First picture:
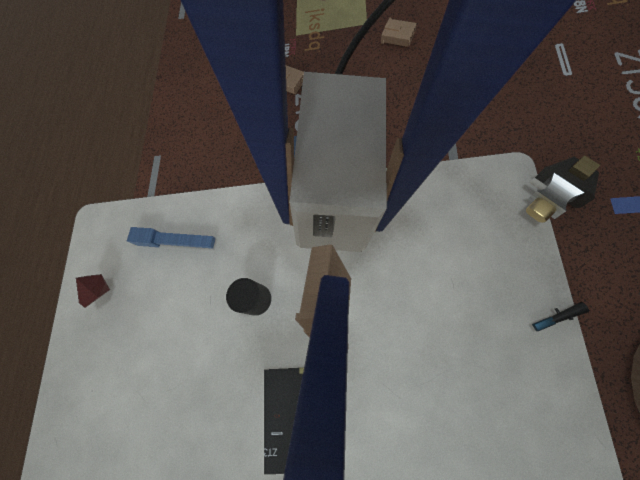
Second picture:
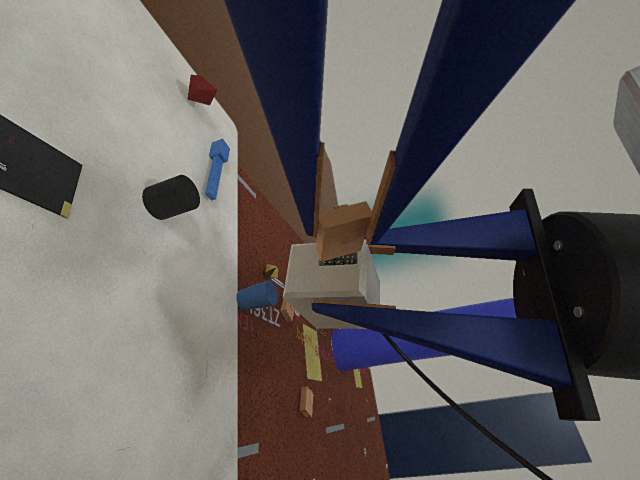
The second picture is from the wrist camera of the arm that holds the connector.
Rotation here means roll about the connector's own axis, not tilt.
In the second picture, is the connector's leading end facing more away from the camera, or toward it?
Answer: away
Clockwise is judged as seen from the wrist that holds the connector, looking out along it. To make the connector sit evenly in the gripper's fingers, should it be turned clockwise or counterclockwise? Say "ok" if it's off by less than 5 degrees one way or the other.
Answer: clockwise
